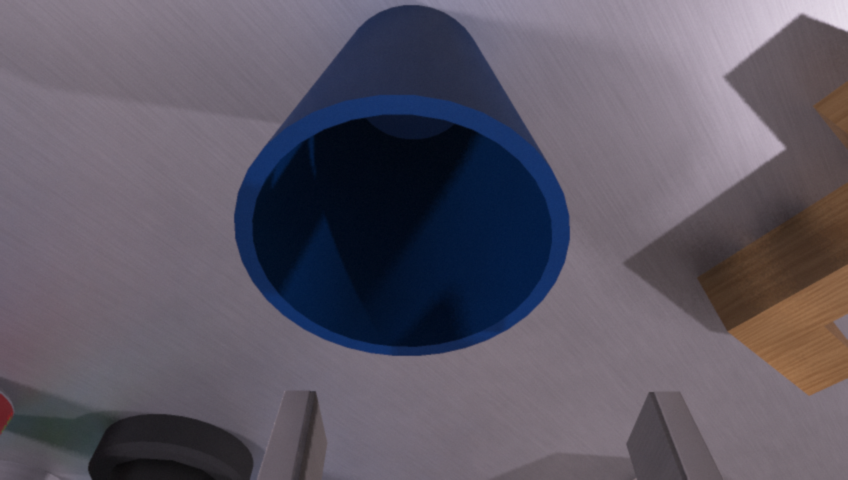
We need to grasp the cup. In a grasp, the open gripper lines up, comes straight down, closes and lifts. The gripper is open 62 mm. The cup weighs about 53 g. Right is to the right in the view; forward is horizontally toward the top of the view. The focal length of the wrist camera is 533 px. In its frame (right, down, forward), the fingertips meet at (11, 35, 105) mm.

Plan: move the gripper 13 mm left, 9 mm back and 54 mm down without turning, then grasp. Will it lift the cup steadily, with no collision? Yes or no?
No
